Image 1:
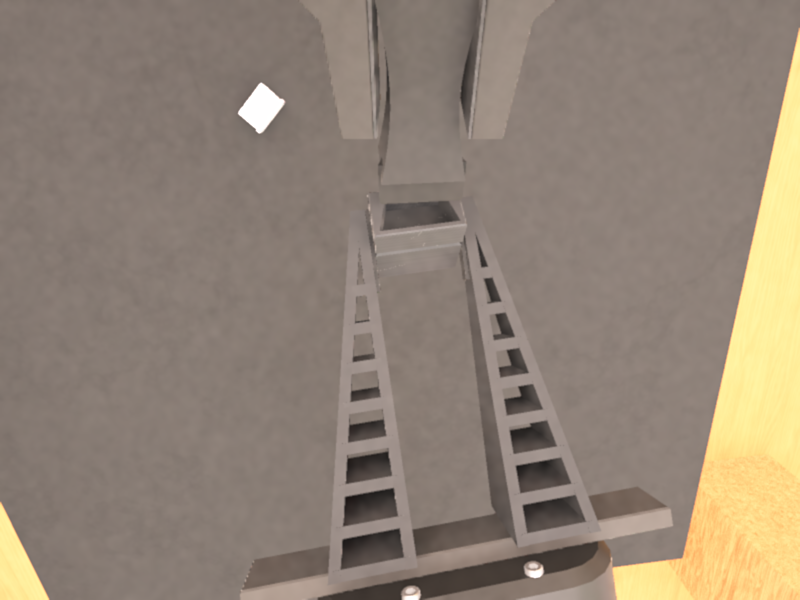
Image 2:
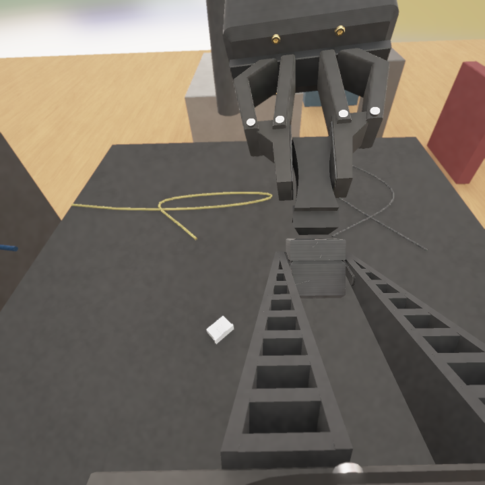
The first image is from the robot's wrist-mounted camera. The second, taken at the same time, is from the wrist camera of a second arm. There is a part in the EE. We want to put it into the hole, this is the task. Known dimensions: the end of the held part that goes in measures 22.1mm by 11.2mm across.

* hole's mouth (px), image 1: (416, 208)
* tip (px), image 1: (418, 190)
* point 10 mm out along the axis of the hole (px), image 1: (418, 186)
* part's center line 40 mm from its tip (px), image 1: (423, 29)
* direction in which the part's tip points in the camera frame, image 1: [0.00, 0.69, 0.72]
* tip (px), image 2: (314, 231)
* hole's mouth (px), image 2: (314, 239)
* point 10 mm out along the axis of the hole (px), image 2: (314, 218)
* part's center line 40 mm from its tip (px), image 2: (311, 161)
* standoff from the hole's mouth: 3.8 mm
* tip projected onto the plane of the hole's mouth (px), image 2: (314, 238)
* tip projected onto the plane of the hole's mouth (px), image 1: (418, 198)
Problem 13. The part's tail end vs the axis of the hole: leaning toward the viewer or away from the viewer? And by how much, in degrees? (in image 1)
away, 20°
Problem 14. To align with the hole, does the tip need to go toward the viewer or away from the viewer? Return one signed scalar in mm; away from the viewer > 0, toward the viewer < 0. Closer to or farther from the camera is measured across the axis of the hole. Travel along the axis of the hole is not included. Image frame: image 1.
-3.1
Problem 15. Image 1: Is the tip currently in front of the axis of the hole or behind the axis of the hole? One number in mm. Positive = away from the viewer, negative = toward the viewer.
3.1
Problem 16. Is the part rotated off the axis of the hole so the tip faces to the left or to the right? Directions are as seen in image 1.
right
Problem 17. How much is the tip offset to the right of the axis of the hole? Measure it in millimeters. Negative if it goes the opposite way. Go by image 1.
0.1
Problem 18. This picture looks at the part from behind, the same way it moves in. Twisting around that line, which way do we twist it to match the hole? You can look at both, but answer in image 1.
Counterclockwise.
